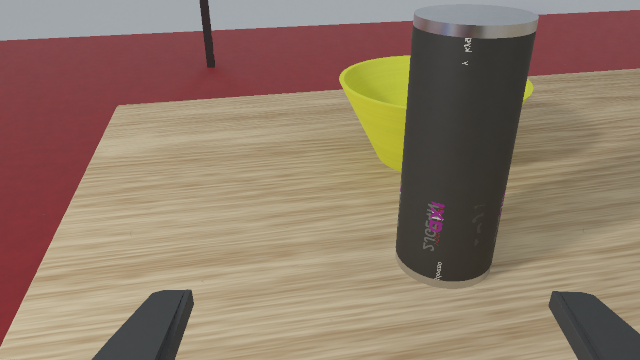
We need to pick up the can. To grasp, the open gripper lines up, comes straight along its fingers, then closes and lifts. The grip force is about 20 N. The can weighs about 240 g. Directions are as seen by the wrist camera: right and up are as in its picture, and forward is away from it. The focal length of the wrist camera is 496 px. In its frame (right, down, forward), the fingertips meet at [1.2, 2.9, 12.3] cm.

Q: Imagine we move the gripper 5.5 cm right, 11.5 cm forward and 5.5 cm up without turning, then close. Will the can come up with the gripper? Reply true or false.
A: true
